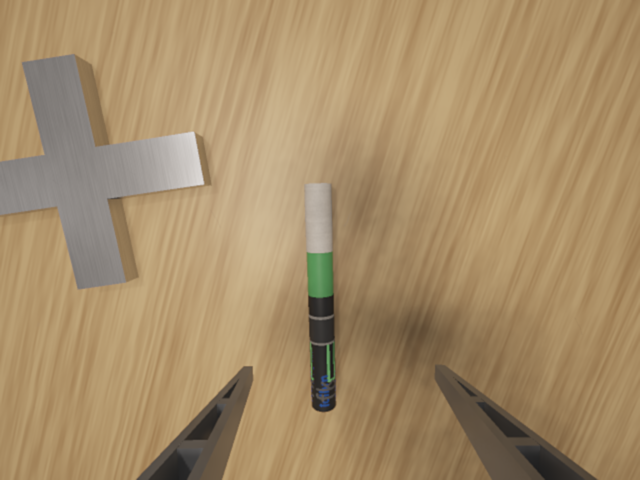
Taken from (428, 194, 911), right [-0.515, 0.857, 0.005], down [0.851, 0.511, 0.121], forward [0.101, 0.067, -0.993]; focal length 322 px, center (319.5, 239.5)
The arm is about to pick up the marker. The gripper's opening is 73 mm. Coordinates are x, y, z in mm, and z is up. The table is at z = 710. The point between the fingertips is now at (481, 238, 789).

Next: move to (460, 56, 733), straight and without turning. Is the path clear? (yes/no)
yes

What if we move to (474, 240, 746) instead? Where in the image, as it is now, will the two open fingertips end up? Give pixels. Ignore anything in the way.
(279, 320) and (416, 319)

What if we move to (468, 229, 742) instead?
(268, 299) and (403, 299)

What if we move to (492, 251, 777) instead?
(272, 391) and (435, 390)

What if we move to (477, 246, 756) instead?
(285, 339) and (430, 338)
